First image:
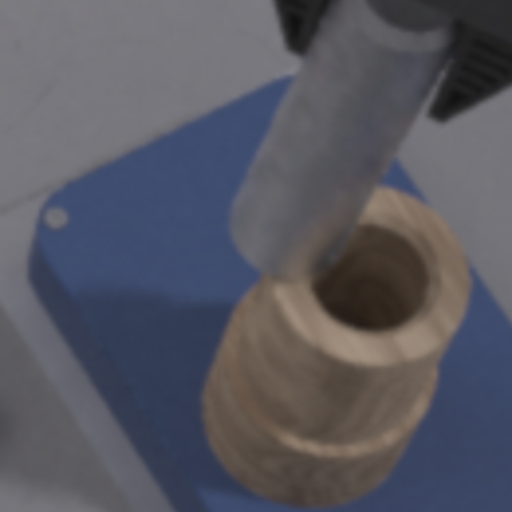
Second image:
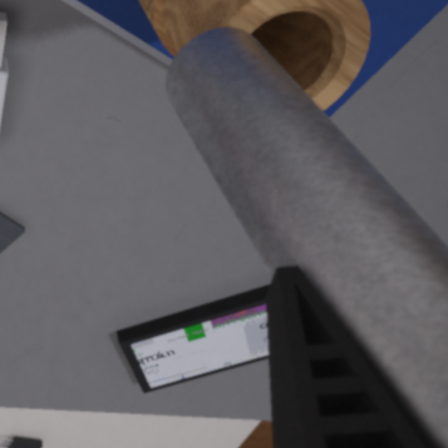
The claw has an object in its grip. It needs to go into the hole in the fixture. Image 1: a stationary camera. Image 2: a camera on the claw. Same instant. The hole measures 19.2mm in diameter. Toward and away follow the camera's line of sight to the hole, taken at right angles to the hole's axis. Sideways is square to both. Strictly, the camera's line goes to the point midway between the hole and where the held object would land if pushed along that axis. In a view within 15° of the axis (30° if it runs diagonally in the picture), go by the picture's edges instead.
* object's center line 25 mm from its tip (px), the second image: [263, 142]
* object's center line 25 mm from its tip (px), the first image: [319, 164]
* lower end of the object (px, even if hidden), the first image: [285, 230]
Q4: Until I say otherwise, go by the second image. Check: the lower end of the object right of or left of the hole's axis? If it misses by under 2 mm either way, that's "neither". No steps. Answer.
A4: left
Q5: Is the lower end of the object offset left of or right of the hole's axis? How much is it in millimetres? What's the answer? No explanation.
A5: 11.3 mm left
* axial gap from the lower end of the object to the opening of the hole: 0.9 mm
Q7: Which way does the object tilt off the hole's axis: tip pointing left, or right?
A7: left
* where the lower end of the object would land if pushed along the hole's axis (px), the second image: [209, 68]
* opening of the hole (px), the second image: [286, 63]
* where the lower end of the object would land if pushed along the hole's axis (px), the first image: [284, 232]
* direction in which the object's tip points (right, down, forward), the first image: [-0.05, 0.36, 0.93]
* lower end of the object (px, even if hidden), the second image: [210, 70]
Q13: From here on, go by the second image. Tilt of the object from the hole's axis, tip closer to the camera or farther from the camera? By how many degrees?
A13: 2 degrees closer
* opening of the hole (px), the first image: [370, 273]
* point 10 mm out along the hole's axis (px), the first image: [383, 246]
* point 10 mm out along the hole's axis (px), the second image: [307, 88]
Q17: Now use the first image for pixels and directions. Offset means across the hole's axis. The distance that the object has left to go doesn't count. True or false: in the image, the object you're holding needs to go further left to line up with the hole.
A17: False
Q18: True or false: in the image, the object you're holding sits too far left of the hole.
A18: True
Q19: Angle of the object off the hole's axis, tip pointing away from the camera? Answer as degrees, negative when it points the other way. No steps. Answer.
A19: 0
